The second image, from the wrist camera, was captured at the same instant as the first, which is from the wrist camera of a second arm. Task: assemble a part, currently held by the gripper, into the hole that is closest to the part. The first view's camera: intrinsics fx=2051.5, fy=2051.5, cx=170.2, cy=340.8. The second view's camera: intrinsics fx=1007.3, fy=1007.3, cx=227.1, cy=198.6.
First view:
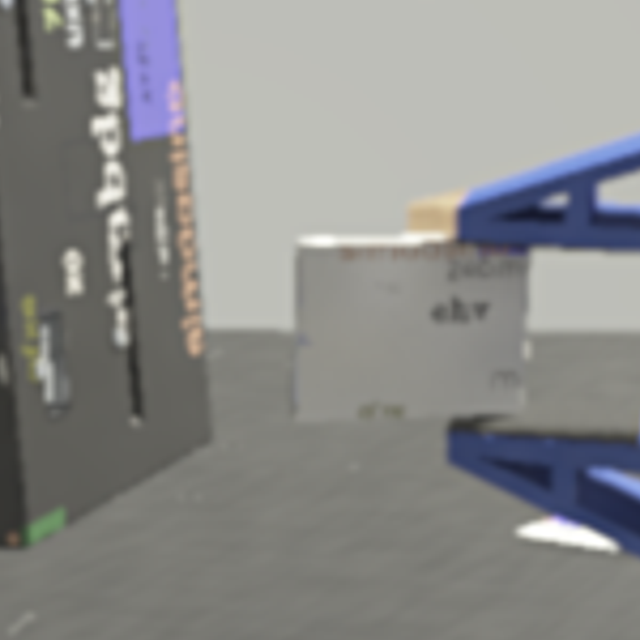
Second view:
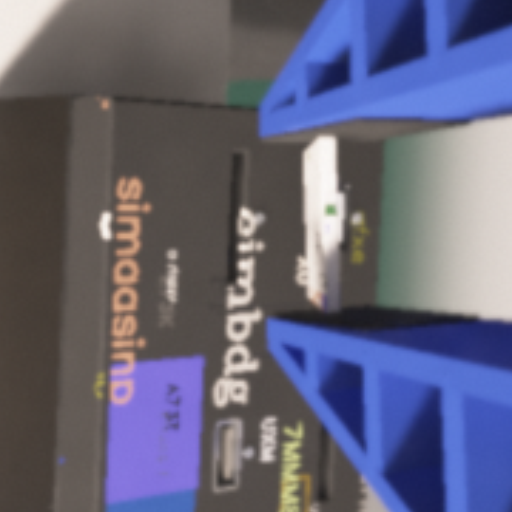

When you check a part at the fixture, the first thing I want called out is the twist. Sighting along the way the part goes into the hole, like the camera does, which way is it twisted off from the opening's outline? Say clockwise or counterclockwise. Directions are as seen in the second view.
counterclockwise
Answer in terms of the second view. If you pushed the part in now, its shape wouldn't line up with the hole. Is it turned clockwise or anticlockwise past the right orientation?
It's turned anticlockwise past it.
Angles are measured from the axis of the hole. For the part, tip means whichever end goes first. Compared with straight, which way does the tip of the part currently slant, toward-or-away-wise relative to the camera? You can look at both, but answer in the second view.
Away from the camera
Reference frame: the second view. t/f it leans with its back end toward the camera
true
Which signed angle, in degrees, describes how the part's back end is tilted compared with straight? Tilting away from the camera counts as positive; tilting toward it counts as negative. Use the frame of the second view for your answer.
-34.4°
